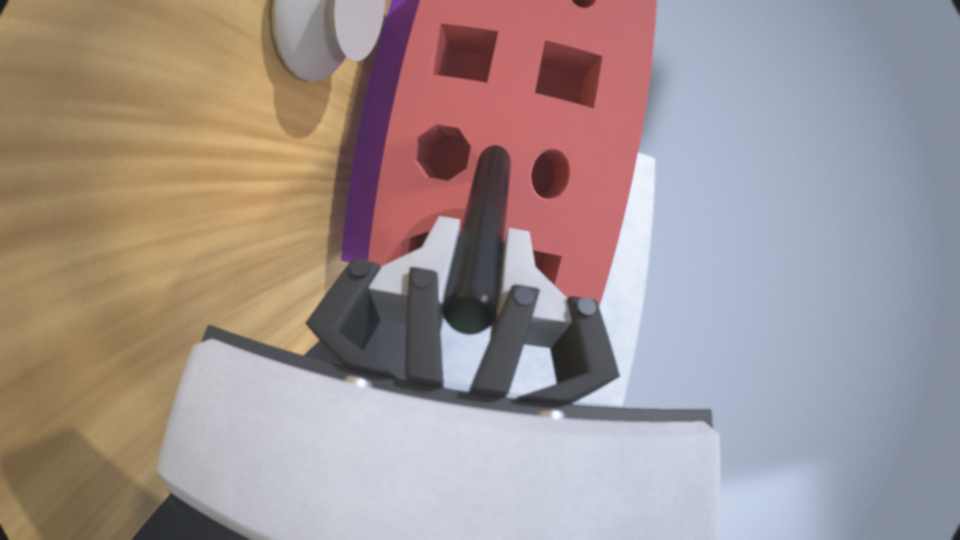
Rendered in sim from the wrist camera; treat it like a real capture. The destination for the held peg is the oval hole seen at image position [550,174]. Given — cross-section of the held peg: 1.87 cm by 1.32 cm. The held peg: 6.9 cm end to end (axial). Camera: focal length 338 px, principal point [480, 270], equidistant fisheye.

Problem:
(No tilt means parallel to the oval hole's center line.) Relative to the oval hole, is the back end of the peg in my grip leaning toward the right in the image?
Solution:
No

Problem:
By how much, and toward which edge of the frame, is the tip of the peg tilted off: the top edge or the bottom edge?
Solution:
34° toward the top edge

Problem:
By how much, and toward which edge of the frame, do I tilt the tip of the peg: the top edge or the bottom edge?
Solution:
34° toward the bottom edge

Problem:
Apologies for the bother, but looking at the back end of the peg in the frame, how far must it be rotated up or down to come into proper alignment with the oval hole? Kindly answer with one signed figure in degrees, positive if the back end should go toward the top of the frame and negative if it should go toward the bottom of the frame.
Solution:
+34°

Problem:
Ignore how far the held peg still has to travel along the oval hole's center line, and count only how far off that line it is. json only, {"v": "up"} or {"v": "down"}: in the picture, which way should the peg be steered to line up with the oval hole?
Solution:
{"v": "down"}

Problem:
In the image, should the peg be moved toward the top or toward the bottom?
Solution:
Bottom

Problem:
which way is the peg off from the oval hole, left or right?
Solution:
left

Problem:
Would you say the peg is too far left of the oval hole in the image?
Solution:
Yes
